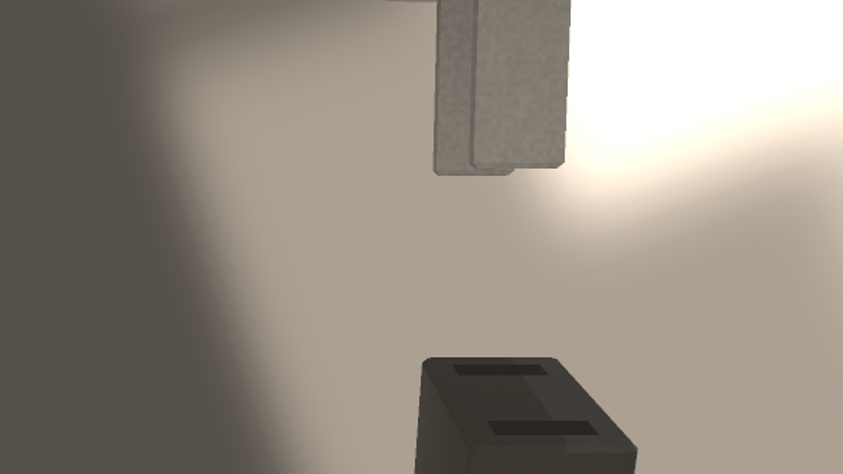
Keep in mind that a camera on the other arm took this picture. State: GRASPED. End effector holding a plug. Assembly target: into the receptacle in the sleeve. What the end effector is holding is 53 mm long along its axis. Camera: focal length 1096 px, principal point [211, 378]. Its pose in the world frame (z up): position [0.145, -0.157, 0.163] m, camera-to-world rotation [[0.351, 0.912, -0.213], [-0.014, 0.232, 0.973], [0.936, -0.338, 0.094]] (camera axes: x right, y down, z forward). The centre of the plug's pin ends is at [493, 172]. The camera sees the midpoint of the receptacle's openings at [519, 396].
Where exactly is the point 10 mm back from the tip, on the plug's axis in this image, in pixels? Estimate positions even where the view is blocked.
[497, 35]
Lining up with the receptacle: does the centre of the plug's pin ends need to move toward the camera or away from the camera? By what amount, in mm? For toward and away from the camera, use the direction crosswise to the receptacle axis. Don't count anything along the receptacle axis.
toward, 1.1 mm
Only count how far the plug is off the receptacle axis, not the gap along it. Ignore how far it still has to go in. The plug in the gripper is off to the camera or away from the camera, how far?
Away from the camera, 1.1 mm.
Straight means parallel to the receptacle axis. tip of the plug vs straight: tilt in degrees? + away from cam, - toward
-11°
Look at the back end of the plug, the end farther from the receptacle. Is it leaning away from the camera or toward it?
Away
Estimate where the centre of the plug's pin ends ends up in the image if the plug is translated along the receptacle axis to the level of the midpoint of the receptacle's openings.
[474, 388]
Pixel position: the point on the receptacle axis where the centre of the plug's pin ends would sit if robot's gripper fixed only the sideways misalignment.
[542, 176]
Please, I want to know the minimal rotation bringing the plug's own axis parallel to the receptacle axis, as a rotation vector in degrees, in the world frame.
[4, 0, 11]
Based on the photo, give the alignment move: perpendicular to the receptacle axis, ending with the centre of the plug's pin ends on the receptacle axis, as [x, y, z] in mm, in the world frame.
[2.1, -1.7, 2.6]
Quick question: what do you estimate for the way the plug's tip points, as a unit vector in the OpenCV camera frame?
[0.00, 0.99, 0.15]
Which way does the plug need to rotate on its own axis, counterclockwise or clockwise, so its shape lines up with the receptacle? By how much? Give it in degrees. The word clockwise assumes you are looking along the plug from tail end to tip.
0°
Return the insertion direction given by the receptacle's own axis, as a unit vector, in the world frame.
[0.78, 0.55, -0.29]
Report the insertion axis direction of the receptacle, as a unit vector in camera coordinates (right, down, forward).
[0.00, 0.94, 0.34]
